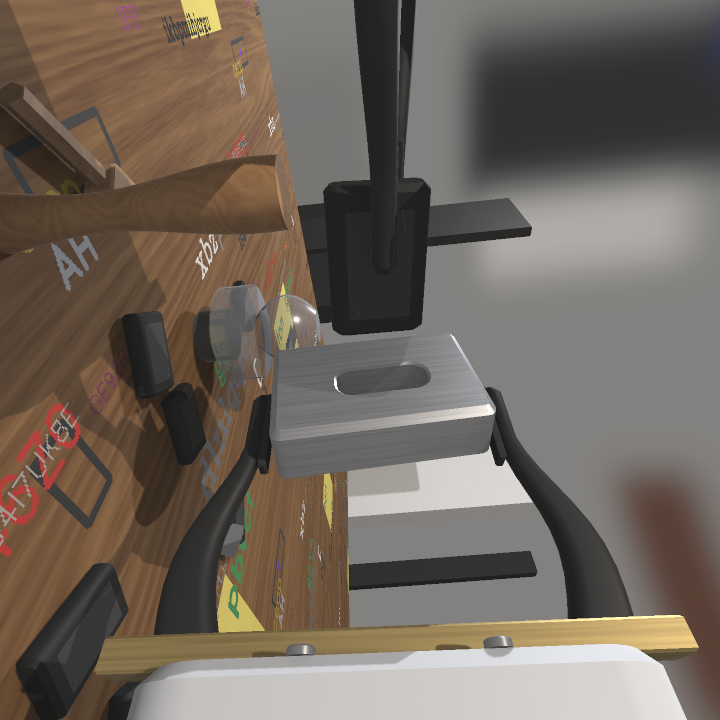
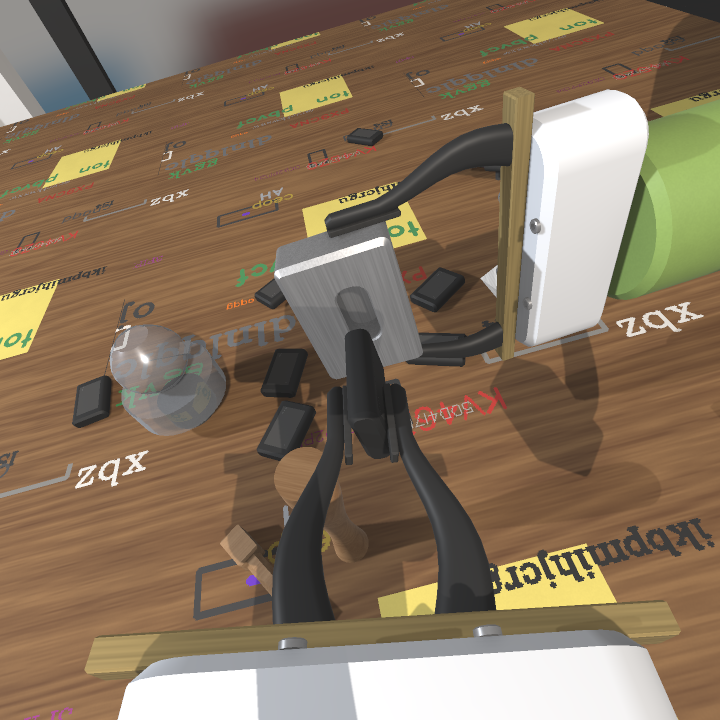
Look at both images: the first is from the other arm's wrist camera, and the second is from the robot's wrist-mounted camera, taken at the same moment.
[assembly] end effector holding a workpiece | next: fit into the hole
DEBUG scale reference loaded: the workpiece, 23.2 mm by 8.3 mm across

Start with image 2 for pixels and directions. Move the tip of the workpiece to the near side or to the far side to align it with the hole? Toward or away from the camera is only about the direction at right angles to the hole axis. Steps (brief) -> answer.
Image 2: tip at [364, 351], hole at [359, 316]
Image 1: tip at [376, 327], hole at [382, 377]
Let g be the gap along the axis, d the offset away from image 2's camera, and s the offset to the right in image 2
s ≈ 0.4 mm
In image 2 it looks 11.8 mm out along the axis: 0.66 g + 0.76 d = 11.8
In image 1 it looks -1.2 mm across the axis (right is positive): -1.0 d - 0.05 s = -1.2
Solving: g = 16.5 mm, d = 1.2 mm
=> Near side
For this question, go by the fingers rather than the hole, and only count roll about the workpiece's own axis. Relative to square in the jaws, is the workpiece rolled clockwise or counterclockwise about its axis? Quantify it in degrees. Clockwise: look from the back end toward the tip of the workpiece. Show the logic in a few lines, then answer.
Across its tip, its midline runs from [357, 353] to [372, 349]
Square in the fingers, that would run from [356, 351] to [372, 350]
So it's rolled about 17° counterclockwise
=> Counterclockwise, 17 degrees
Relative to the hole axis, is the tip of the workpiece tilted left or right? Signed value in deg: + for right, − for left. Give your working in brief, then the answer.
Tip at [364, 351]
30 mm back along its center line: [371, 423]
If it were straight, that would be at [373, 424]
The difference has a component of 2.1 px left
At about 3.45 px/mm, that's 2.1 / 3.45 = 0.6 mm
Its back end leans asin(0.6 / 30) = 1° that way, so its tip points right
=> 1
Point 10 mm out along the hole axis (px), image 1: [381, 348]
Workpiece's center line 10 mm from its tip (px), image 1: [377, 292]
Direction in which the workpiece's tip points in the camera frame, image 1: [0.02, 0.83, 0.56]
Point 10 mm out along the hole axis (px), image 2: [361, 335]
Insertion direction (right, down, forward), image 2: [-0.08, -0.72, 0.69]
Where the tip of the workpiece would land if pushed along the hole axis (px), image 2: [360, 318]
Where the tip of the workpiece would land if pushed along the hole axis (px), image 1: [378, 378]
